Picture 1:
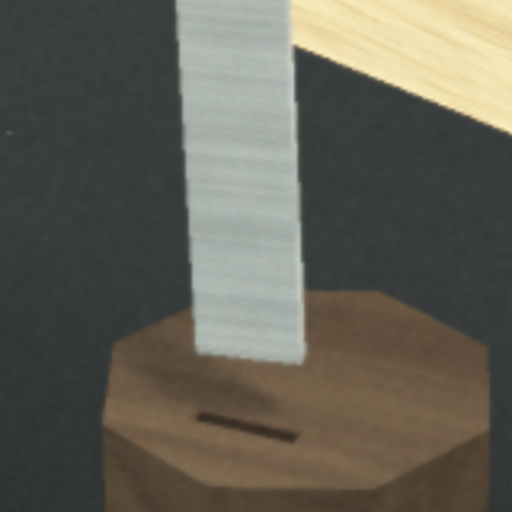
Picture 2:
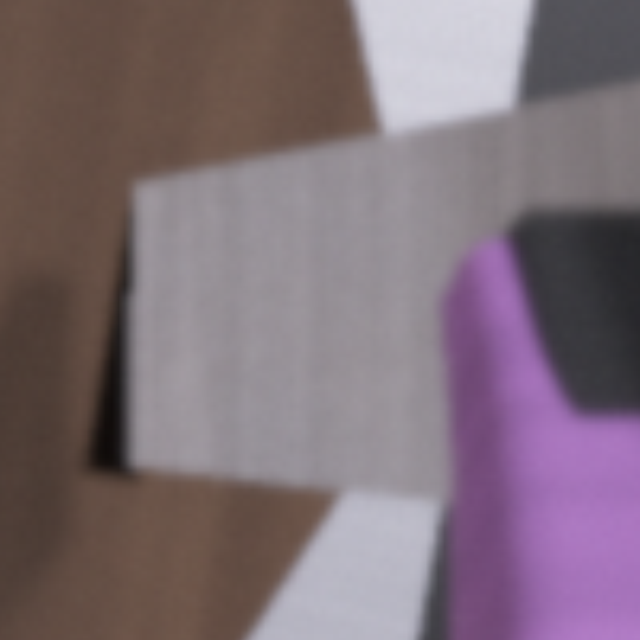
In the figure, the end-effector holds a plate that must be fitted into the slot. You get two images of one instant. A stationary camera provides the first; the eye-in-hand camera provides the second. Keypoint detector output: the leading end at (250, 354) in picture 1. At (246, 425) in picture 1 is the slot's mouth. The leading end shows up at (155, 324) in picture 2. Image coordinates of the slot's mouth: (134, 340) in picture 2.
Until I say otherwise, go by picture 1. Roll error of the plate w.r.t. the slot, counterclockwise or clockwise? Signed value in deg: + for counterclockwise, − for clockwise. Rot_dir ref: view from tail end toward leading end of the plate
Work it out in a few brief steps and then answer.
Across its leading end, its midline runs from (198, 348) to (303, 360)
Matched to the slot, that would run from (202, 344) to (300, 365)
So it's rolled about 10° counterclockwise
Final answer: 10

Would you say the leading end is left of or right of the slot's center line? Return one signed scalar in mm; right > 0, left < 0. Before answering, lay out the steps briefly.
Leading end at (250, 354), slot at (246, 425)
Gap along the axis ≈ 11.8 mm
Pushed straight in, it lands at (252, 422)
Its miss has a component of 5.8 px right
Scale that way ≈ 6.68 px/mm
Offset = 5.8 / 6.68 = 0.9 mm
Final answer: 0.9

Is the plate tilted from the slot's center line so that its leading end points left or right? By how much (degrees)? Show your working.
Leading end at (250, 354)
50 mm back along its center line: (236, 59)
If it were straight, that would be at (245, 53)
The difference has a component of 8.9 px left
At about 7.06 px/mm, that's 8.9 / 7.06 = 1.3 mm
Its tail end leans asin(1.3 / 50) = 1° that way, so its leading end points right
Final answer: right, 1°

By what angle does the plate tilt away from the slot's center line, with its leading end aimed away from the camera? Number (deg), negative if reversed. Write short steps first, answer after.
If it were straight, the plate would be seen about 59° from end-on
It's seen about 57° from end-on
Its tail end leans 59 - 57 = 2° towards the camera, so its leading end points away from the camera
Final answer: 2

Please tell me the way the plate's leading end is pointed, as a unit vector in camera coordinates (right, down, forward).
[0.08, 0.85, 0.52]

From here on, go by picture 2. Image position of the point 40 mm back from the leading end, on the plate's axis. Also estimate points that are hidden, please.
(355, 317)

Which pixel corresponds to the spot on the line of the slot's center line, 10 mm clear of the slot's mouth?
(166, 336)

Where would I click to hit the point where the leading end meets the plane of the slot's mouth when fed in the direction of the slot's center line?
(117, 329)

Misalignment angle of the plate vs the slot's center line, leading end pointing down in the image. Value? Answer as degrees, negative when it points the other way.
-1
